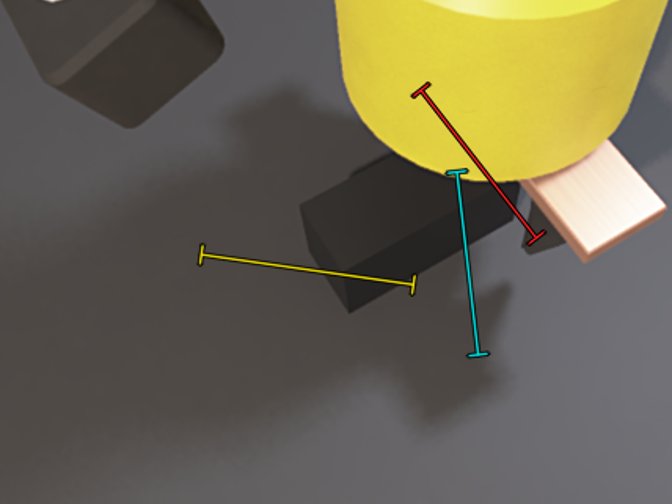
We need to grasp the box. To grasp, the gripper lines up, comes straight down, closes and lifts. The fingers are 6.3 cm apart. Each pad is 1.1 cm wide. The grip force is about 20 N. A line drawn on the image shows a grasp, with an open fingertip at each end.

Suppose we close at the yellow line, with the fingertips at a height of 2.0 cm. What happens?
It slips out as the fingers close.
